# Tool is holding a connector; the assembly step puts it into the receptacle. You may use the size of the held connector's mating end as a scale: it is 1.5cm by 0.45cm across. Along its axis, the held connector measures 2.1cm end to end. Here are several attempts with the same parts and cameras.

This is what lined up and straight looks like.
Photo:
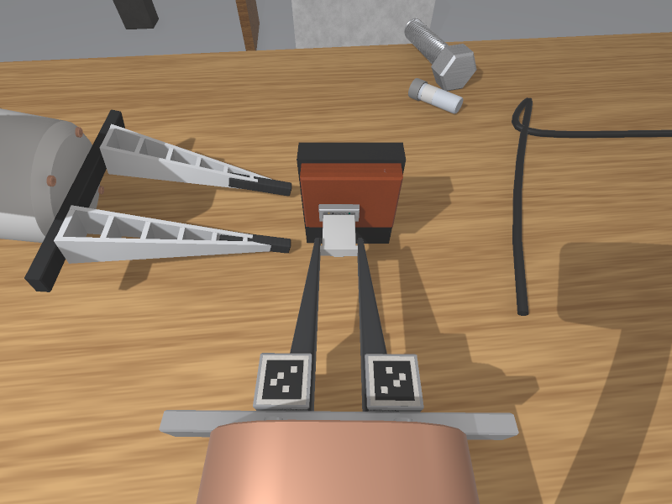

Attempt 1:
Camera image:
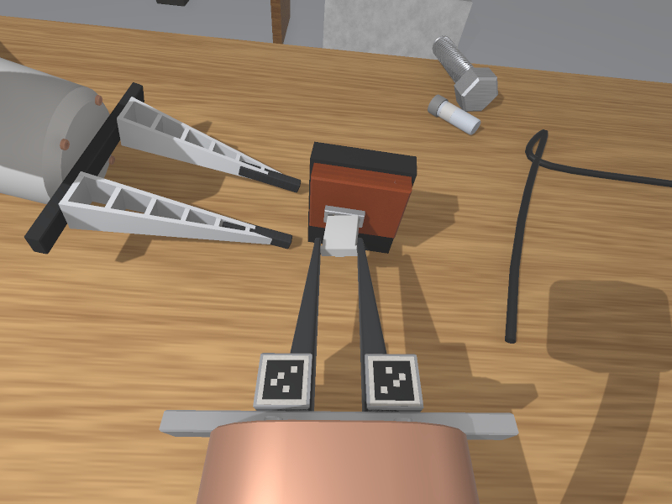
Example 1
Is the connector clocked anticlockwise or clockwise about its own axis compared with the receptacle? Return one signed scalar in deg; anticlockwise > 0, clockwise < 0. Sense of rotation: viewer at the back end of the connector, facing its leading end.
14
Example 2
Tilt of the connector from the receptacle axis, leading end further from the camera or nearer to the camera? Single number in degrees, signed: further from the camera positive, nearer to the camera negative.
0
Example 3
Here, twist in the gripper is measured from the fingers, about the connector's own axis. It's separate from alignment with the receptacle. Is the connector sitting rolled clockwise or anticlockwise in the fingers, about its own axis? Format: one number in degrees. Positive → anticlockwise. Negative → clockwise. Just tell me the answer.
9
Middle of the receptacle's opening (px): (343, 219)
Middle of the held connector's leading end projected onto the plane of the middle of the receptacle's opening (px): (343, 217)
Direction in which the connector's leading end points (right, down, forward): [0.12, -0.80, 0.59]

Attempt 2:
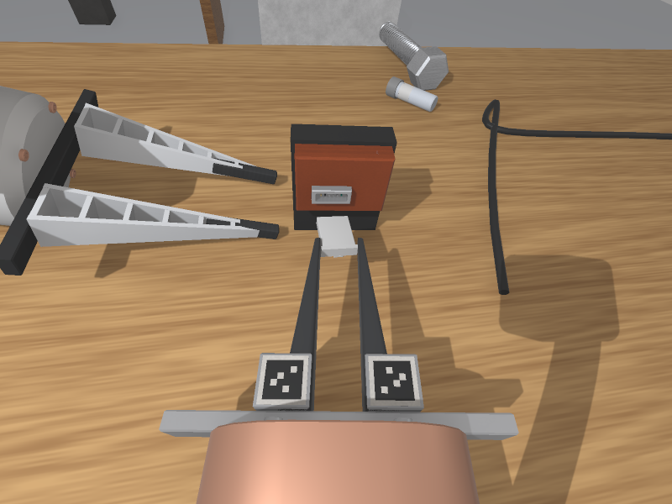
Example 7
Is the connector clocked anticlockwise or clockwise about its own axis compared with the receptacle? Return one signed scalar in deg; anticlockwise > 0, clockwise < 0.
-3
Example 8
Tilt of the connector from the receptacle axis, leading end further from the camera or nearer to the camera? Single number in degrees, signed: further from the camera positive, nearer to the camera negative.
2
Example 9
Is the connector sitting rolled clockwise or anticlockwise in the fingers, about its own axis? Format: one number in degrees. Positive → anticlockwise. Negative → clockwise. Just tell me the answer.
-7
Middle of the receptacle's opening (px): (331, 197)
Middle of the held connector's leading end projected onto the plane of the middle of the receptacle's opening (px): (331, 205)
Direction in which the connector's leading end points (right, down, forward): [-0.17, -0.76, 0.62]

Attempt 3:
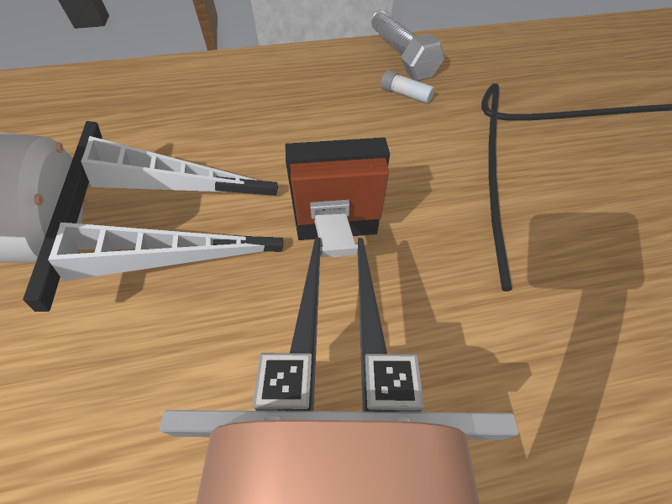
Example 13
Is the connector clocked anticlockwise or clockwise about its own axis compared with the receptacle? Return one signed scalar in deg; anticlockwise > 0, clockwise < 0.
-10
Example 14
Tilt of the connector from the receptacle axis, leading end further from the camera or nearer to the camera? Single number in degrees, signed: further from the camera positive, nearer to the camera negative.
-2
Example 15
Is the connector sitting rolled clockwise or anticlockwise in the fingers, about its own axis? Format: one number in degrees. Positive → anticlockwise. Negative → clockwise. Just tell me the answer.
-11
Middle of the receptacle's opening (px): (330, 212)
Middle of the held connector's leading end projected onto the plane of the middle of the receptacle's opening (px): (329, 205)
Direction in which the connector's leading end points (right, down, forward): [-0.22, -0.82, 0.53]

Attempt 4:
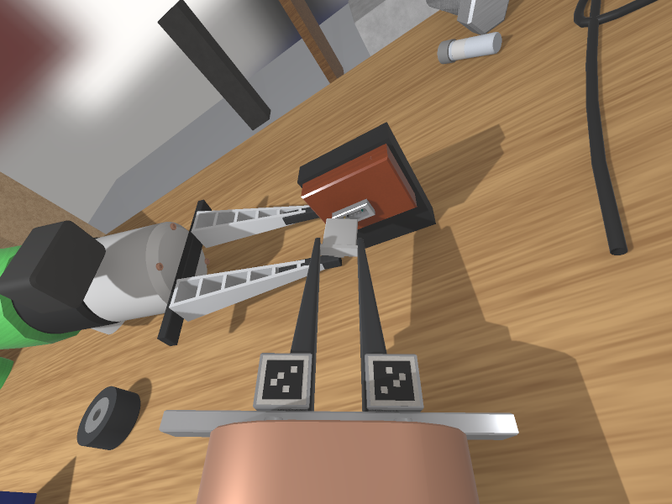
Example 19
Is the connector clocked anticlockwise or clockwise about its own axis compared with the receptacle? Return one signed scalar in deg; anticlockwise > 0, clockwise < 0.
-30
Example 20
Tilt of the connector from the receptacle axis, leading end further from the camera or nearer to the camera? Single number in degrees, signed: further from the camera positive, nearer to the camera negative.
7
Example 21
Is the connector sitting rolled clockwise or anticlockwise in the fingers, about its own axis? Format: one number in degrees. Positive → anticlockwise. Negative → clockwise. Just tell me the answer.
2
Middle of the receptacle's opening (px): (353, 216)
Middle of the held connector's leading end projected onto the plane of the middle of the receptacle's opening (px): (342, 217)
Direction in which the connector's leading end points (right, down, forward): [0.09, -0.70, 0.71]

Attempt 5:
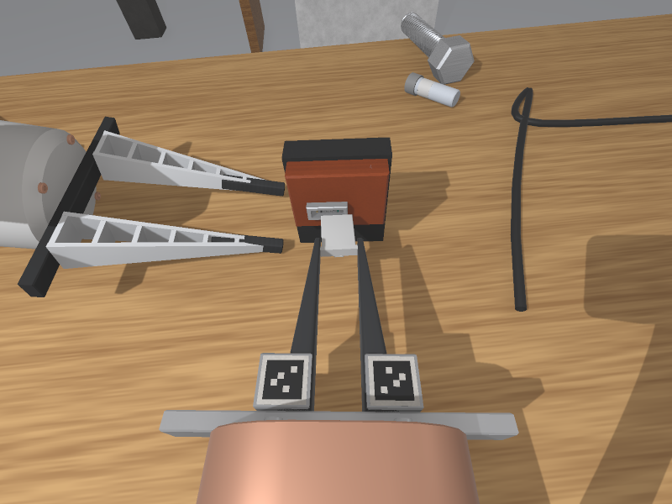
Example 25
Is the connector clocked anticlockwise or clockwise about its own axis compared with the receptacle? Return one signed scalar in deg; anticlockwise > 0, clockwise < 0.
-3
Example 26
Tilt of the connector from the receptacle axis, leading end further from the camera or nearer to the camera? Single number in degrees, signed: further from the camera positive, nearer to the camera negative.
0
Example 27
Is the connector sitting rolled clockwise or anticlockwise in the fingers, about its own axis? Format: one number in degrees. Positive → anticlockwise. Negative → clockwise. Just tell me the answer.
0
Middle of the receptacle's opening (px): (327, 214)
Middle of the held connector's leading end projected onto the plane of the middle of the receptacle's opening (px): (336, 216)
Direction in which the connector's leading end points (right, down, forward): [-0.06, -0.81, 0.59]

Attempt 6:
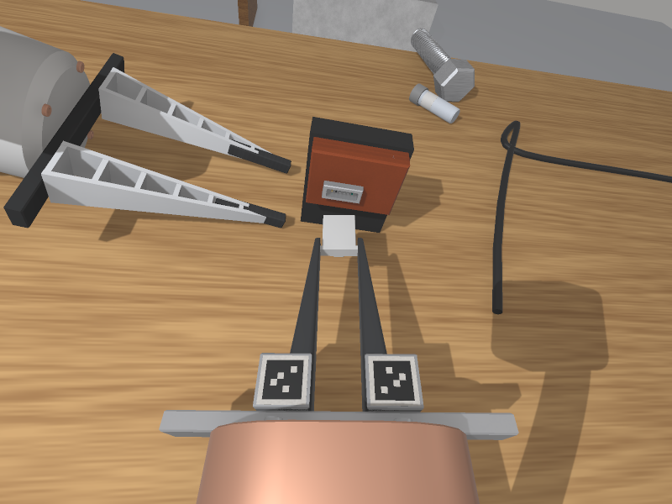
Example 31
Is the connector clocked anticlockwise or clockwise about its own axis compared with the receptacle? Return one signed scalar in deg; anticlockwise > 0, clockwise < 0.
9
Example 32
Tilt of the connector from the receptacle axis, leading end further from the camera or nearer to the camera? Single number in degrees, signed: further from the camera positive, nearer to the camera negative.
0
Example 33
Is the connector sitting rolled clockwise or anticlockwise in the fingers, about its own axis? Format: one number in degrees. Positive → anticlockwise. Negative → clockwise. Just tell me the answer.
0
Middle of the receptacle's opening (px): (341, 195)
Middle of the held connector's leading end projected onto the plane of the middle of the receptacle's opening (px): (340, 200)
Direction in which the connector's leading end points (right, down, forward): [0.01, -0.81, 0.59]

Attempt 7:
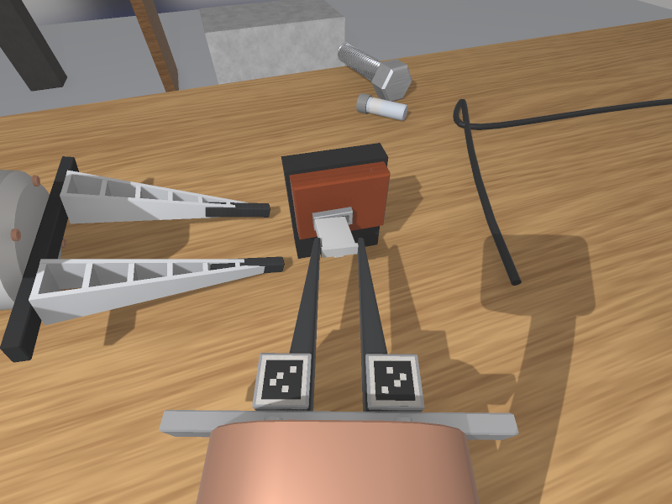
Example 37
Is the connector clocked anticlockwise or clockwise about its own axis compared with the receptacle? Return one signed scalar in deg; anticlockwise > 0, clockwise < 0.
-7
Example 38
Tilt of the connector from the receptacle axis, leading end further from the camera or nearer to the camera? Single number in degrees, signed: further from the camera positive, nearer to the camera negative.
1
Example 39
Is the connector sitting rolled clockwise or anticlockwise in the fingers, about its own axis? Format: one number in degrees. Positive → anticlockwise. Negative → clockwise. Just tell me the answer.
-6
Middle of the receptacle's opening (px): (333, 221)
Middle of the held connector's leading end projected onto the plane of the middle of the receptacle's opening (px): (329, 220)
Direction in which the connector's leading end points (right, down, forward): [-0.23, -0.73, 0.65]
